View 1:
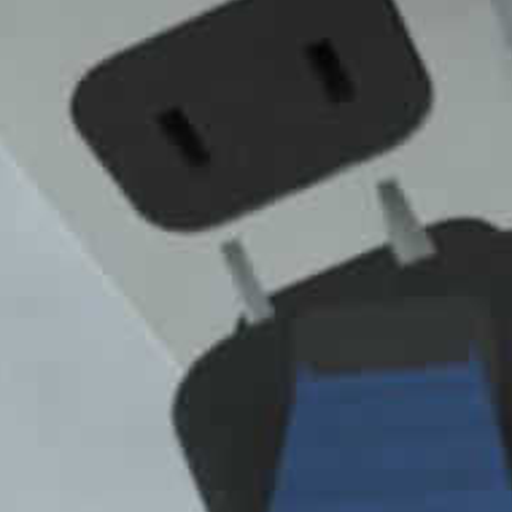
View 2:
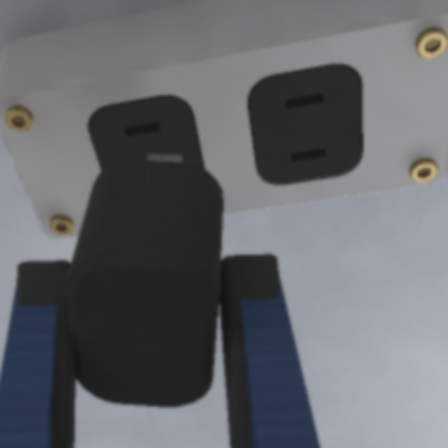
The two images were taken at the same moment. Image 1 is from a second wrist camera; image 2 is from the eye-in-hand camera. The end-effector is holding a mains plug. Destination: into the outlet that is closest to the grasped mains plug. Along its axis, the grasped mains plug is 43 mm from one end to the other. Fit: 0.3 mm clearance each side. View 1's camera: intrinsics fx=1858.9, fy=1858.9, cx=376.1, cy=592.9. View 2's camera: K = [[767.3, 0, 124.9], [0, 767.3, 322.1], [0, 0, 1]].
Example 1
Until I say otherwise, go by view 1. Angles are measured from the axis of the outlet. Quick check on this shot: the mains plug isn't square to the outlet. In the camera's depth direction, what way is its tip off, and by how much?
Away from the camera, 4°
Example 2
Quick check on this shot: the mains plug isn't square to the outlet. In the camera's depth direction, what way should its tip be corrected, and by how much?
Toward the camera, 4°
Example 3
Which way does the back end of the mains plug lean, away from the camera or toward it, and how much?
Toward the camera, 4 degrees.
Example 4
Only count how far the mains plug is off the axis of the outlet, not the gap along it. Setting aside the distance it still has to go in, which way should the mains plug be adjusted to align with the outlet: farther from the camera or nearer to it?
Nearer
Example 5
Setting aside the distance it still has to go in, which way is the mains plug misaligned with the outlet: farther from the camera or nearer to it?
Farther
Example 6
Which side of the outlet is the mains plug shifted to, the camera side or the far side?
The far side, 3.4 mm.
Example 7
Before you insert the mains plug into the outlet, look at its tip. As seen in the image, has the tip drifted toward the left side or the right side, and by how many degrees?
The left side, 7 degrees
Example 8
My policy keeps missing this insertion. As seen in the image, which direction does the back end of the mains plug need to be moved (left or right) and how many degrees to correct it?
Left, 7 degrees
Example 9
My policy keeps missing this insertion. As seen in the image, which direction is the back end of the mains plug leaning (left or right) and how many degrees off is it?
Right, 7 degrees
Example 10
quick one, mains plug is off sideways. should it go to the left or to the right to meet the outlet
to the left
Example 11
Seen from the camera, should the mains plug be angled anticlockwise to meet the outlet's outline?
Yes
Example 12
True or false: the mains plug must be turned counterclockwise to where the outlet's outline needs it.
True
